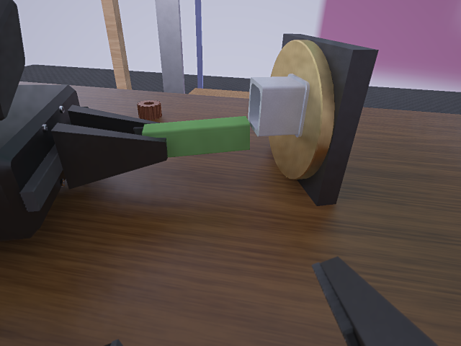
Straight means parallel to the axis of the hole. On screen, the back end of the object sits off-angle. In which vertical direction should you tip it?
Up
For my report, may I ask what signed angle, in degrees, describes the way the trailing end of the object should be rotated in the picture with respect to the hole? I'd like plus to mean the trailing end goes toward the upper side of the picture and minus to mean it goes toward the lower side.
+2°
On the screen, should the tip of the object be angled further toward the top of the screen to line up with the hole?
No
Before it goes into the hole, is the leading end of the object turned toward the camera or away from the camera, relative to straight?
toward
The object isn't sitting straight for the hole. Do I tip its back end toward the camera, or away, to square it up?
Toward
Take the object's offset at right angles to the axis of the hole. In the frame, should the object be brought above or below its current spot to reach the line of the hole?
Above
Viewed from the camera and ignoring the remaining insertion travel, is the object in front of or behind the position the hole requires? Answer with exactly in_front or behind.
behind
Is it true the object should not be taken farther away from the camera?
Yes
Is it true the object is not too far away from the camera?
No
